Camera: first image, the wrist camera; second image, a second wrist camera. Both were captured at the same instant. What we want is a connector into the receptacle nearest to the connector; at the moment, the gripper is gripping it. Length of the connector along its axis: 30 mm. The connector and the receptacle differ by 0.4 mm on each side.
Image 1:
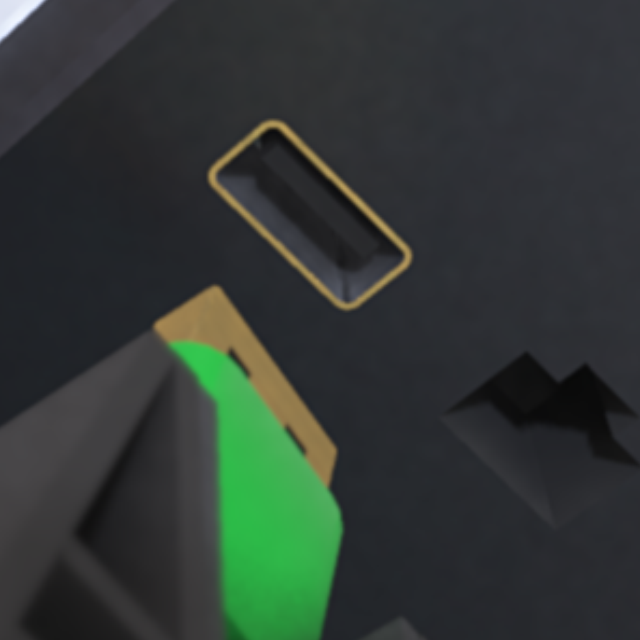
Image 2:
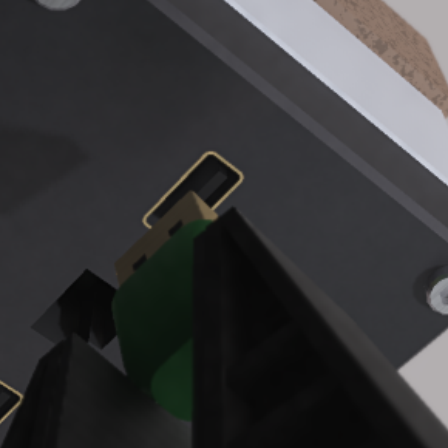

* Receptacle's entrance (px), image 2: (192, 199)
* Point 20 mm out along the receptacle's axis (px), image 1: (330, 381)
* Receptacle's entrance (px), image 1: (311, 216)
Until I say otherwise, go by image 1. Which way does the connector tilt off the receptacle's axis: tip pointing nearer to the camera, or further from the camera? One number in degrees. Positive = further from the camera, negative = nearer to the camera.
11
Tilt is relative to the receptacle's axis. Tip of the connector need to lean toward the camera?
Yes
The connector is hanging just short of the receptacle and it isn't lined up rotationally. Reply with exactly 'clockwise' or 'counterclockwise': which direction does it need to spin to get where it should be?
counterclockwise
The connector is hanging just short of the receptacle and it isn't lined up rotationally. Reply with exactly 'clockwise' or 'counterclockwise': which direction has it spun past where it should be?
clockwise
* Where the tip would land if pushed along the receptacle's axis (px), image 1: (239, 252)
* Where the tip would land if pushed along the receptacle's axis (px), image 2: (168, 169)
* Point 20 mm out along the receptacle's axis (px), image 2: (191, 288)
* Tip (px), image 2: (165, 239)
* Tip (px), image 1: (246, 387)
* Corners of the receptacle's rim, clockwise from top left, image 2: (210, 151), (242, 176), (175, 243), (143, 220)
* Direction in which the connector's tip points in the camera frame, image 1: [0.18, -0.35, 0.92]
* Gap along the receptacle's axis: 16.5 mm
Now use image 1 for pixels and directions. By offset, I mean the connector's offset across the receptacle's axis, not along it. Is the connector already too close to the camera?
No
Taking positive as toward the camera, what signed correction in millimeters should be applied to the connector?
+2.0 mm
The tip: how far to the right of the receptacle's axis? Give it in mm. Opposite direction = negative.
-4.7
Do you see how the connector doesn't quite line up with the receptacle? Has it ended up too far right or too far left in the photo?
It's ended up too far left.
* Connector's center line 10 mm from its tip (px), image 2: (177, 274)
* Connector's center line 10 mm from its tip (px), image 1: (221, 455)
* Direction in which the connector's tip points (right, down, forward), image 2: [-0.13, -0.35, 0.93]
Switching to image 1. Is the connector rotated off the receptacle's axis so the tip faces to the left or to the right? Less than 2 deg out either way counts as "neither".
Right
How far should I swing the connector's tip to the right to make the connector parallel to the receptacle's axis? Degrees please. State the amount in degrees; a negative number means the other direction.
-8
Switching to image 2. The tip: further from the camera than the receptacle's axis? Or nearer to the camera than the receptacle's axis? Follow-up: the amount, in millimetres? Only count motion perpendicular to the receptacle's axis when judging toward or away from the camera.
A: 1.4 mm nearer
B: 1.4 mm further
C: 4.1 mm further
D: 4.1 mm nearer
D
